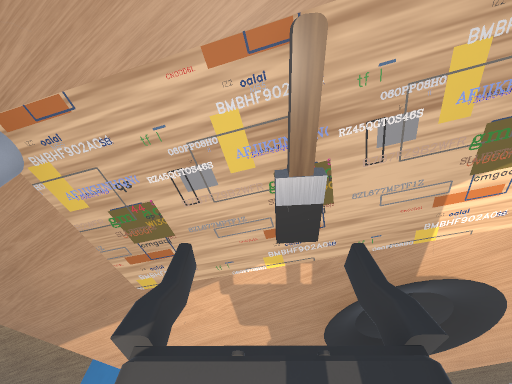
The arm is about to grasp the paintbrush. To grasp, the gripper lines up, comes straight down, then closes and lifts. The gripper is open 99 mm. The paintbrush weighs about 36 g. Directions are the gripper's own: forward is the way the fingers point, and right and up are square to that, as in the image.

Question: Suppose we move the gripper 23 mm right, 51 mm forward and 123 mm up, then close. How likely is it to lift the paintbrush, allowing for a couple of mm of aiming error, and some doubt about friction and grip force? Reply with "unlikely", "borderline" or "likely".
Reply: likely

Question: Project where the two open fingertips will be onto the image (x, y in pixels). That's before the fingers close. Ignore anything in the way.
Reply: (223, 21) and (412, 22)

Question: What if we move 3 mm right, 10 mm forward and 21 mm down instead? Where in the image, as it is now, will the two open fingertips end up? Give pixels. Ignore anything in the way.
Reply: (206, 264) and (340, 264)

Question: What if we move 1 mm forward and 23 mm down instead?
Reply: (199, 276) and (339, 276)

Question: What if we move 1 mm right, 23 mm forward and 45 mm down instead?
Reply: (210, 269) and (327, 269)

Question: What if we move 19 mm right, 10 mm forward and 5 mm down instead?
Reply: (225, 249) and (367, 249)

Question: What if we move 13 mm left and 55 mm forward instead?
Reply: (193, 203) and (309, 203)

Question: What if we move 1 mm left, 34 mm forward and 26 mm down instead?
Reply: (207, 244) and (325, 244)
